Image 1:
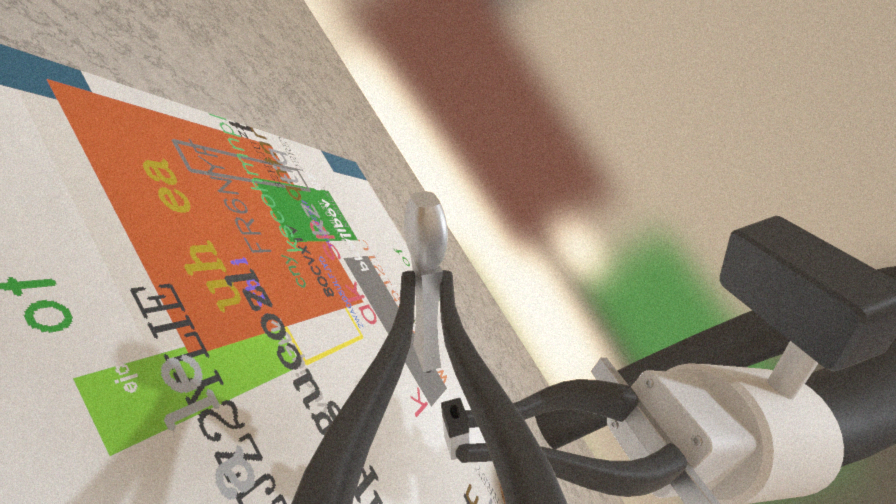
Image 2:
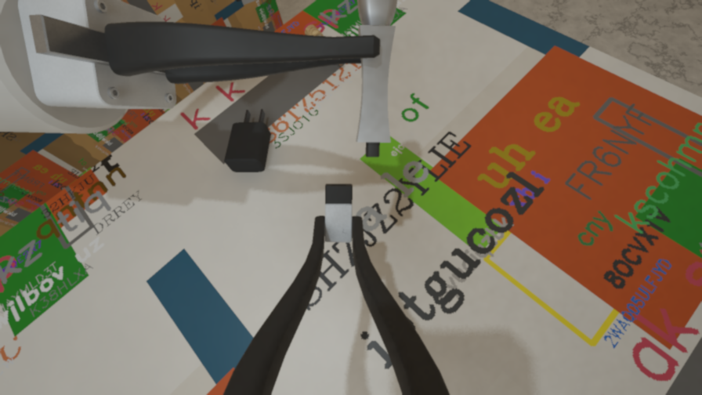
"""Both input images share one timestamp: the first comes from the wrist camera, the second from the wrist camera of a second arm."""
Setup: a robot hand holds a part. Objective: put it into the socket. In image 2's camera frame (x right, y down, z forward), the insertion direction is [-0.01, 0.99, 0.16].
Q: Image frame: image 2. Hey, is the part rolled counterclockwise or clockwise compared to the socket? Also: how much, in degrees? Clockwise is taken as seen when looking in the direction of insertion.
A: 3 deg counterclockwise
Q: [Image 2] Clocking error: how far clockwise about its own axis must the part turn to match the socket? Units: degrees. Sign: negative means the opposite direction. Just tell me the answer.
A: 3
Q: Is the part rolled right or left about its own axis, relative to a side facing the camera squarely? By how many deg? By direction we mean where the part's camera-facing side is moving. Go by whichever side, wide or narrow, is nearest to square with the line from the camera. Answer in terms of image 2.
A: Can't tell exactly from this view: somewhere between 11 deg left and 23 deg right. A closer look or another angle would help.
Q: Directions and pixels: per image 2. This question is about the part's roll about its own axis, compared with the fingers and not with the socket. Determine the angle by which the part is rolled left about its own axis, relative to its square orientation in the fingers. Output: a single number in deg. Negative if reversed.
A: -17
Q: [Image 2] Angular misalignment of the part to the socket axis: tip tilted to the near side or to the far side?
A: far side
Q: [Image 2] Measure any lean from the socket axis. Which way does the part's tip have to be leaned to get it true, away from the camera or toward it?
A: Toward
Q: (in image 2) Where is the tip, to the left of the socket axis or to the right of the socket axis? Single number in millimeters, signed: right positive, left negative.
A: 14
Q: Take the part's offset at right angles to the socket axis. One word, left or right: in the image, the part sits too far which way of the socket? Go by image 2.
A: right
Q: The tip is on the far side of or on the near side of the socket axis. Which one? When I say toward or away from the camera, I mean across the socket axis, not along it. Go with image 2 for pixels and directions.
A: far side
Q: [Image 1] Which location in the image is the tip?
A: (427, 367)
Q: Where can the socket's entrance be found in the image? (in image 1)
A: (454, 411)
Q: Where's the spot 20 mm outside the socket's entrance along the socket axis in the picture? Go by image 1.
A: (452, 378)
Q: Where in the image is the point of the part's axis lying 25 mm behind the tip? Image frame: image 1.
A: (426, 320)
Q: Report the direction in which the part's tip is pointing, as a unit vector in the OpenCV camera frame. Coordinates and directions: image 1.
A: [-0.01, 0.82, 0.57]
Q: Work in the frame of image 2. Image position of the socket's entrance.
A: (338, 184)
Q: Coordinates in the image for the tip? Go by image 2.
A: (372, 156)
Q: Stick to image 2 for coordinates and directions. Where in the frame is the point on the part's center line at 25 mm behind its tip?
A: (374, 96)
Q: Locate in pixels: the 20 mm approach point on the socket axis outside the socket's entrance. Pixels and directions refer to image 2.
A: (339, 136)
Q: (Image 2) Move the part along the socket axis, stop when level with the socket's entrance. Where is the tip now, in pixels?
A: (371, 183)
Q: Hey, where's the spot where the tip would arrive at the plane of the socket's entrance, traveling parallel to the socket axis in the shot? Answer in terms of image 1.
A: (429, 386)
